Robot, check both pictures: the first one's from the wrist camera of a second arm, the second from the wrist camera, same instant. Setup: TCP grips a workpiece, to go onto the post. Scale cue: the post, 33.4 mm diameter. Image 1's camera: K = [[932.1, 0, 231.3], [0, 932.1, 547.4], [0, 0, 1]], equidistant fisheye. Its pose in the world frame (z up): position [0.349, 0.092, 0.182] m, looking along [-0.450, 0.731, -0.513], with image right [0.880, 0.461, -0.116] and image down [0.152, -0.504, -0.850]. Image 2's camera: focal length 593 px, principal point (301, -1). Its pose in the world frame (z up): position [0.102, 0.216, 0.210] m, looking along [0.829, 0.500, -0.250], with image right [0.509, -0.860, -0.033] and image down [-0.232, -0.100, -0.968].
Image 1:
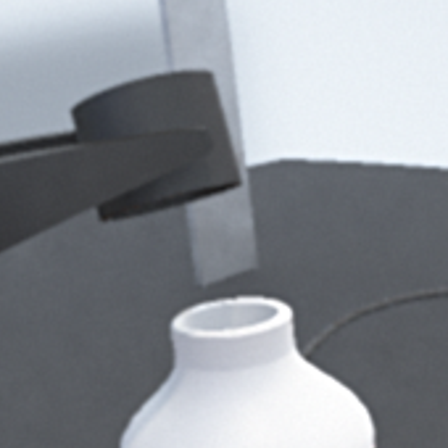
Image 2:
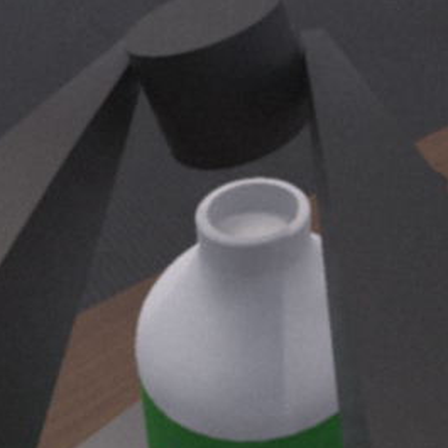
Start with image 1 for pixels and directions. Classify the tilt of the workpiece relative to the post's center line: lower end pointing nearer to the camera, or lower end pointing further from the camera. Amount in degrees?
nearer, 13.7°
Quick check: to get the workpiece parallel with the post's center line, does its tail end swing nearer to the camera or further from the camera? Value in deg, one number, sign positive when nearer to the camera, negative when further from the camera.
13.7
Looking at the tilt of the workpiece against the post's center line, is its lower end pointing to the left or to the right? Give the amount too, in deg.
right, 7.1°
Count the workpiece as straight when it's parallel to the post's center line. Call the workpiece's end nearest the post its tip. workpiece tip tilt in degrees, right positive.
7.1
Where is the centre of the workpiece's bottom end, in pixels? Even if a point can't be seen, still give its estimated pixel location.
(171, 202)
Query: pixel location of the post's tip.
(230, 315)
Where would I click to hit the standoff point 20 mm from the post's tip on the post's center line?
(221, 246)
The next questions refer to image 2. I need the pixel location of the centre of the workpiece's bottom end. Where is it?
(242, 120)
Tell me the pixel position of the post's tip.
(253, 208)
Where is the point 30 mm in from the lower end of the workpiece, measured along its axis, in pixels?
(205, 18)
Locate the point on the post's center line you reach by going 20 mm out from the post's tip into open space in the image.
(249, 146)
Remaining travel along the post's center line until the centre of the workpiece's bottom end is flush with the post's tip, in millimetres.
34 mm
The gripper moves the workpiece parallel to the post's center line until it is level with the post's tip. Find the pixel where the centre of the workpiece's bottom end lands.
(249, 233)
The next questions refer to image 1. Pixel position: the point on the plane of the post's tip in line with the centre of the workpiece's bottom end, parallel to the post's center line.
(188, 321)
